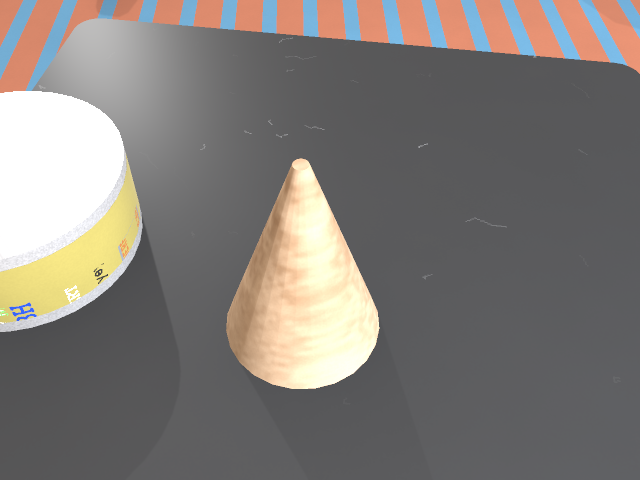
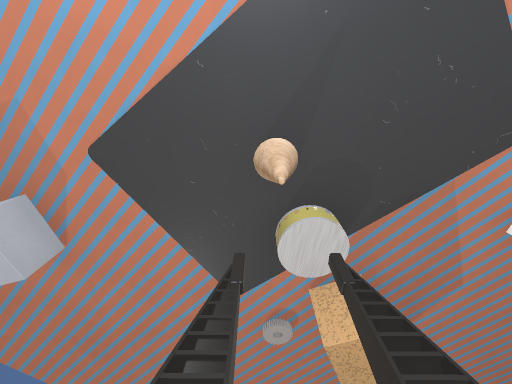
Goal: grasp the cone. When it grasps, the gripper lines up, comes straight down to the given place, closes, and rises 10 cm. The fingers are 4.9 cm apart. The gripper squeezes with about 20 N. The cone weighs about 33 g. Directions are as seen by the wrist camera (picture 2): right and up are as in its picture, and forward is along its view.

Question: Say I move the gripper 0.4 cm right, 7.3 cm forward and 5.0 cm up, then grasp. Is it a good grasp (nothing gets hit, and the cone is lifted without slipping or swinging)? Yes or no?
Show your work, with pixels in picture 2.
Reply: Open fingertips: [253, 180] and [307, 180]
Their height above the table: 6.3 cm
Way in: clear.
The fingers overlap it by 0.8 cm from their tips.
Width at the pads: 0.9 cm
Once gripped, the pads press on it about 20° from head-on.
Weight: about 33 g
Center of mass: [277, 165], 0.1 cm horizontally from the middle of where it's gripped
The pads can hold that.
Answer: Yes
